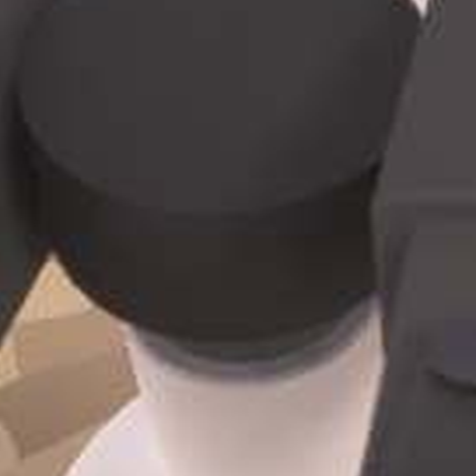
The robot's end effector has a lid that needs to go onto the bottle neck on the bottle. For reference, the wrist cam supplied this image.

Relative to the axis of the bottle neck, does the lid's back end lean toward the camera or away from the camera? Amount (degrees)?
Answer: Toward, 1 degree
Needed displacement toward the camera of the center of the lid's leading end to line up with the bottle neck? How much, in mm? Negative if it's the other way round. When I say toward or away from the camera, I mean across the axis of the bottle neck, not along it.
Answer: 0.4
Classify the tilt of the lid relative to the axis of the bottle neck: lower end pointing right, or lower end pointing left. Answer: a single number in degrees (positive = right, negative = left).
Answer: -3
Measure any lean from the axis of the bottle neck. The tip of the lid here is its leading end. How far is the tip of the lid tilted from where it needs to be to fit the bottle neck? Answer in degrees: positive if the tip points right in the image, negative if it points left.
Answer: -3°
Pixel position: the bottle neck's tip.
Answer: [255, 274]
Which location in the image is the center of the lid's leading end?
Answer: [243, 194]
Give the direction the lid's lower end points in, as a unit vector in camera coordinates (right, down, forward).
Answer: [-0.09, 0.74, 0.67]
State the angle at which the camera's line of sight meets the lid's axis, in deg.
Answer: 42 degrees
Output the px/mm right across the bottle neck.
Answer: 15.6
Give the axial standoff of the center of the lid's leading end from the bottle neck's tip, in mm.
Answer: 7.4 mm
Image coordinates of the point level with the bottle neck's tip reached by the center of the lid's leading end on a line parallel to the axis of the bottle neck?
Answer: [256, 269]
